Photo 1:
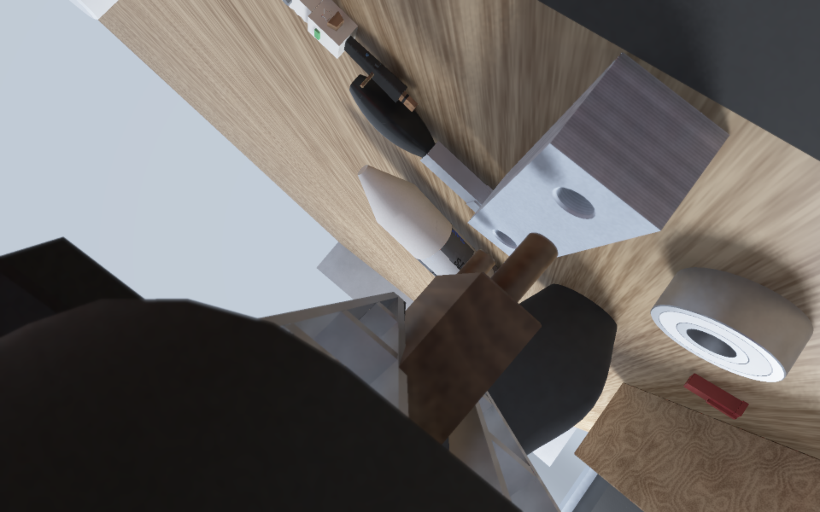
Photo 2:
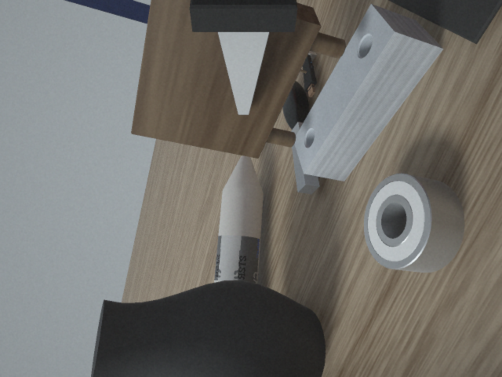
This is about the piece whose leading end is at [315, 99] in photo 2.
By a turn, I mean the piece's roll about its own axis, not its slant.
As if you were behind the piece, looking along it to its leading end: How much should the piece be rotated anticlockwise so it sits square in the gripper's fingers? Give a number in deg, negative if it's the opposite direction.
-11
